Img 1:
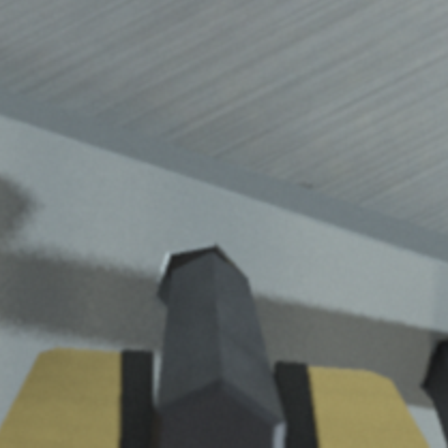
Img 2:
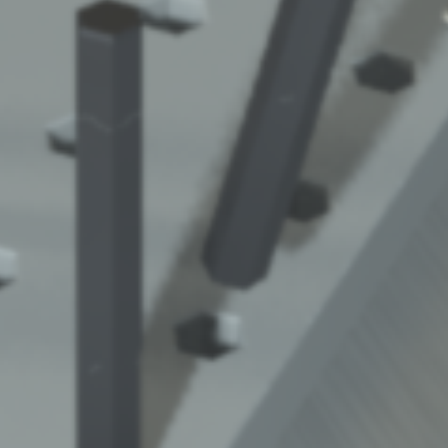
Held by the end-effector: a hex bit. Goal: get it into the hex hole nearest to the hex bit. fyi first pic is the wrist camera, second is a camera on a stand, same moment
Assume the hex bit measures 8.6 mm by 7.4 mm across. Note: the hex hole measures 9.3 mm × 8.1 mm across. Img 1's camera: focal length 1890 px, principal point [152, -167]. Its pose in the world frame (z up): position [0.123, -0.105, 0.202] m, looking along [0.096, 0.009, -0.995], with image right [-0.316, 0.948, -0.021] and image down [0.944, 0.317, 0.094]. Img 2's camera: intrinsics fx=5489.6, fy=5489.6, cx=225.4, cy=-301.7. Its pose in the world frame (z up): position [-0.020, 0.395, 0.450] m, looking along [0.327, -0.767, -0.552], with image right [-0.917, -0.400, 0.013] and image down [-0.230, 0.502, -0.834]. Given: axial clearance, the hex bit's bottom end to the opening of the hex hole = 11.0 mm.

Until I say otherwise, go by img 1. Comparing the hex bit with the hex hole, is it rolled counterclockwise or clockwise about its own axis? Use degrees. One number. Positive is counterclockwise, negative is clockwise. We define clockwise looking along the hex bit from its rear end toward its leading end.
14
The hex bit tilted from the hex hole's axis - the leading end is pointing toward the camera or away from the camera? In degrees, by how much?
Away, 13°
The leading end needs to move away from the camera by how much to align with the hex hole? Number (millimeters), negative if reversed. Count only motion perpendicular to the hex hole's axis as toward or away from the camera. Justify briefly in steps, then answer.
Img 1: leading end at [208, 295], hex hole at [199, 288]
Img 2: leading end at [232, 270], hex hole at [207, 334]
Let g be the gap along the axis, d the offset away from img 1's camera, and s the offset to the right in img 1
s ≈ 0.8 mm
In img 1 it looks 0.7 mm out along the axis: 0.33 g + 0.95 d - 0.01 s = 0.7
In img 2 it looks 7.7 mm out along the axis: 0.76 g + 0.04 d - 0.64 s = 7.7
Solving: g = 11.0 mm, d = -3.1 mm
Final answer: 3.1
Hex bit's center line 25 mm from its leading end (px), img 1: [210, 329]
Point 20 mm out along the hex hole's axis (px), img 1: [200, 359]
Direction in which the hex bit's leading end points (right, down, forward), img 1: [0.02, 0.13, 0.99]
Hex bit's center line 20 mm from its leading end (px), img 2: [271, 146]
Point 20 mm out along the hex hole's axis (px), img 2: [209, 207]
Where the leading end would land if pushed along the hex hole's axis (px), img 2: [231, 340]
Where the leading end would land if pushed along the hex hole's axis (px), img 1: [207, 260]
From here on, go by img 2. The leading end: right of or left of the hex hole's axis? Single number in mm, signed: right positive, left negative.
2.9
